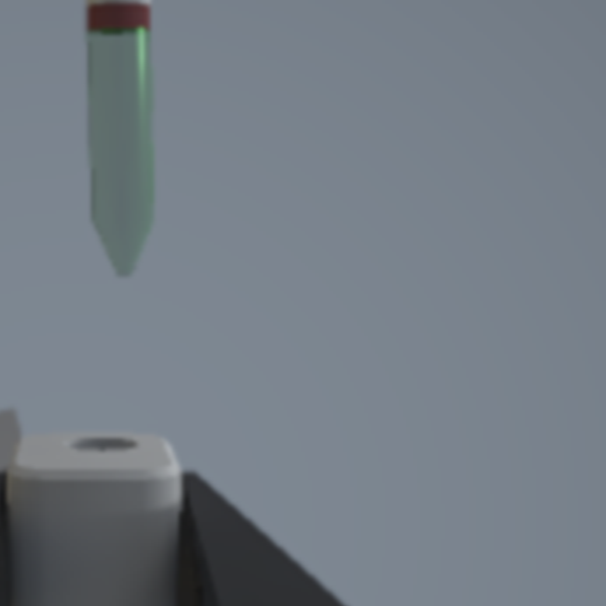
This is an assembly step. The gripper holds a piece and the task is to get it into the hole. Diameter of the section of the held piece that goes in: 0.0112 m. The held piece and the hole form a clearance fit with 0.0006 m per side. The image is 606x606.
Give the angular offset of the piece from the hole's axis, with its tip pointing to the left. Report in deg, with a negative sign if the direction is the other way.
-1.5
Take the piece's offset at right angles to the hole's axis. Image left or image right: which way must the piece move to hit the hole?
Image left
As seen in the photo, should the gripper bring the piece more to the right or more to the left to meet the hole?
It should bring it more to the left.
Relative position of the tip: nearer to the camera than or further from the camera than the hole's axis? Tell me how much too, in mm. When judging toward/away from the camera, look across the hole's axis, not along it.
Unclear from this view: somewhere between 17.0 mm further and 30.0 mm further. A closer look or another angle would help.
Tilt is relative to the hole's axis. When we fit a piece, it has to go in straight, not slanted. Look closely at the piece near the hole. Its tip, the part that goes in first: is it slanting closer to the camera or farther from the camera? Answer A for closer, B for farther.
B
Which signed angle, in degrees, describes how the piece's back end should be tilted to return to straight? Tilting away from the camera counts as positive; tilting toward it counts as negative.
+5.0°
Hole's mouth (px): (101, 443)
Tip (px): (124, 274)
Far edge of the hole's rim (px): (101, 437)
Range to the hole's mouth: 18.2 cm
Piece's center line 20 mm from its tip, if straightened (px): (124, 163)
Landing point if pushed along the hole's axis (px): (123, 424)
